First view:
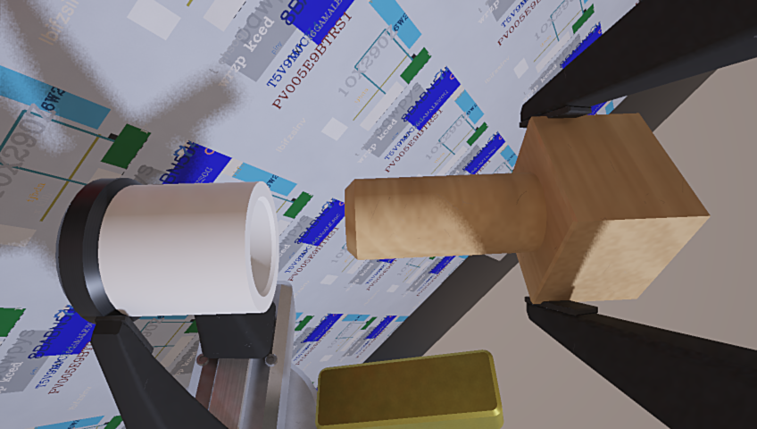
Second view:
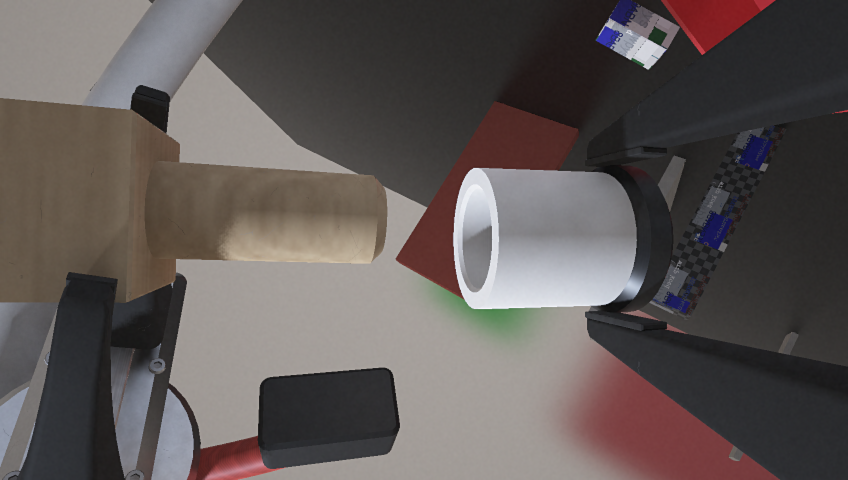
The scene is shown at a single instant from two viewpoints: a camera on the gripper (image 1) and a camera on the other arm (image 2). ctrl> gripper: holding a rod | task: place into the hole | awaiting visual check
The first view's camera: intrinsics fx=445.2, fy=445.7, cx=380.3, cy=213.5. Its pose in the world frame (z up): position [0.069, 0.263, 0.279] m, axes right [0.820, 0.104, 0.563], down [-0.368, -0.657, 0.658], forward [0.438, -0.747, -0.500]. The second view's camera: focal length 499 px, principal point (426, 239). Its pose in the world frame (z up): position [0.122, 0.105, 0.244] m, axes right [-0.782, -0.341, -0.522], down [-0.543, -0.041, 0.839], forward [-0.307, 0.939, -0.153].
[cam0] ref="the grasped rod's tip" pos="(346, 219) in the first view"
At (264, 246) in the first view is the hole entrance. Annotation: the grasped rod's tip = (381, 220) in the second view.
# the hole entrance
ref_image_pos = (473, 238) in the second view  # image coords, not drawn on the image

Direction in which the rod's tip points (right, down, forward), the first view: [-1.00, 0.04, -0.04]
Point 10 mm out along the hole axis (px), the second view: (420, 238)

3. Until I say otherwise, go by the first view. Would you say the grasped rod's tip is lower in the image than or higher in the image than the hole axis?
Higher
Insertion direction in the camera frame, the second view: [0.97, 0.00, 0.23]

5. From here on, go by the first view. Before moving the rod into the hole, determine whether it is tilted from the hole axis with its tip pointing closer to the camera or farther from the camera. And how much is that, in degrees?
2 degrees closer

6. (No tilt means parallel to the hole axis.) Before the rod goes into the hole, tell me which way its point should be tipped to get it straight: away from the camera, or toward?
Away
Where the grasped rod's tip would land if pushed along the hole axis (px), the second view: (467, 221)
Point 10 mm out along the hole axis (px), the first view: (314, 244)

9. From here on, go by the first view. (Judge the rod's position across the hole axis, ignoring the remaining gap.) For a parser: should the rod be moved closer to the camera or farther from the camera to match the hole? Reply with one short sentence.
It should be moved farther from the camera.

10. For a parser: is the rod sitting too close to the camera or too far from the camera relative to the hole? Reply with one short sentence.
It is too close to the camera.
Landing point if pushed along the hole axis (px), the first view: (262, 222)
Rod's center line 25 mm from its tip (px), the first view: (469, 214)
